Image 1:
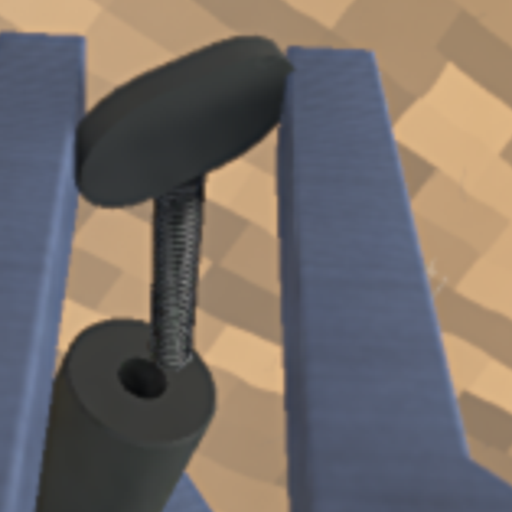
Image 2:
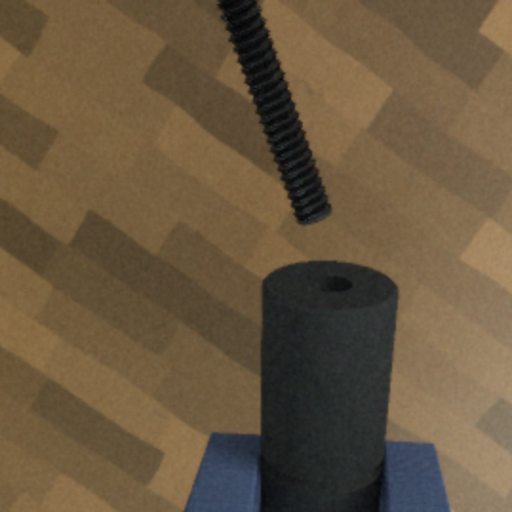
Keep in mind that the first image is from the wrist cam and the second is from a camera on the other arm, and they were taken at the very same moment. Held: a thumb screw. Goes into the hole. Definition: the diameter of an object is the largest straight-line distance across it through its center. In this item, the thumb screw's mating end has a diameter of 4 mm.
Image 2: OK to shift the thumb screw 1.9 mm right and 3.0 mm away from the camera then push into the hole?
Not yet. Tilt the thumb screw's back end 21.5 deg right and 2.6 deg away from the camera, pivoting on its tip. Then make that move, and guide it straight in.
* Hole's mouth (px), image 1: [142, 378]
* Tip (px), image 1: [170, 351]
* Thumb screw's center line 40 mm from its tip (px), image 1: [185, 73]
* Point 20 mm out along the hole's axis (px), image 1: [214, 232]
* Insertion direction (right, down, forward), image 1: [-0.33, 0.74, 0.58]
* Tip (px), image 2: [315, 216]
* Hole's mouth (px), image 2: [330, 283]
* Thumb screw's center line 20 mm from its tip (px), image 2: [240, 11]
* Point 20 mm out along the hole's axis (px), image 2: [340, 89]
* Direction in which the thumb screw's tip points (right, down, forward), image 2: [0.32, 0.78, 0.54]
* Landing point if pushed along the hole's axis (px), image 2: [312, 293]
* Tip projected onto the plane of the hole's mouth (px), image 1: [142, 409]
